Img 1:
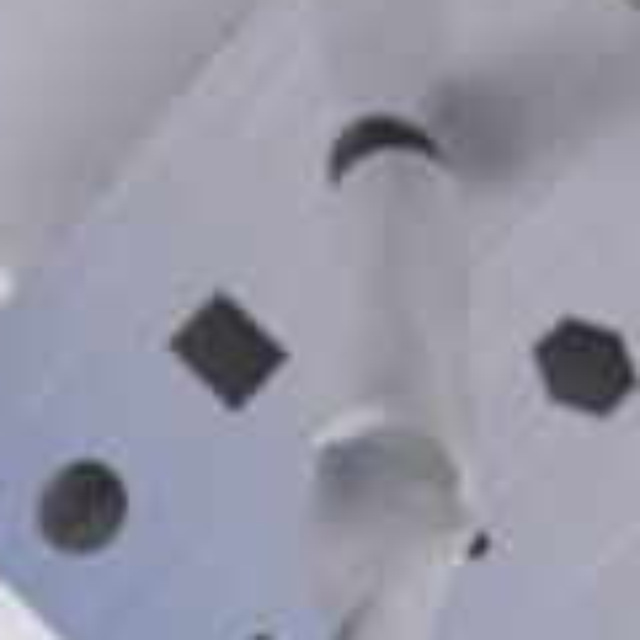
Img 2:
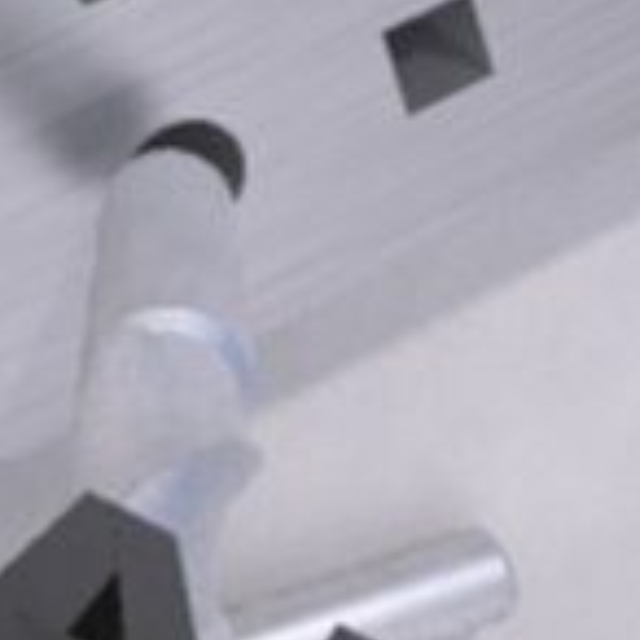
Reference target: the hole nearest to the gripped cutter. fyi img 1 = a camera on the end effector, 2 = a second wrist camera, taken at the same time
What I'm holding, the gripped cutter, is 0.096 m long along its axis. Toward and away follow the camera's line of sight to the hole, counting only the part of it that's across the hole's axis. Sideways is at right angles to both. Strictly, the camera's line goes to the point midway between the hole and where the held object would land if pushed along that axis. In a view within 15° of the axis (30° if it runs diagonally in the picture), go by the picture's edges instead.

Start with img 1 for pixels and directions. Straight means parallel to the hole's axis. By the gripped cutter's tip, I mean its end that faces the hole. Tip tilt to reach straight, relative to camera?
14.4° toward the camera.
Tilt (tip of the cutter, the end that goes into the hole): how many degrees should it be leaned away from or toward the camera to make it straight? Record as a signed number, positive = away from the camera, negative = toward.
-14.4°
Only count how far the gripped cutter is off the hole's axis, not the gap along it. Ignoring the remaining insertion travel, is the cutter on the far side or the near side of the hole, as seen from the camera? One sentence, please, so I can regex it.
It is on the near side.
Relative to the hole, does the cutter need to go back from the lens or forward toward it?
Back from the lens, 3.7 mm.
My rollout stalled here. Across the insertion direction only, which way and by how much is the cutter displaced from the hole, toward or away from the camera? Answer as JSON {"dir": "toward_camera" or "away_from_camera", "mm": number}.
{"dir": "toward_camera", "mm": 3.7}
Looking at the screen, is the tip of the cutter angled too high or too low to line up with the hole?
Too high
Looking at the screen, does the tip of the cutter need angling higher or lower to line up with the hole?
Lower
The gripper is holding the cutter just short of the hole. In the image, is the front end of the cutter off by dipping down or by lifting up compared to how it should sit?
up
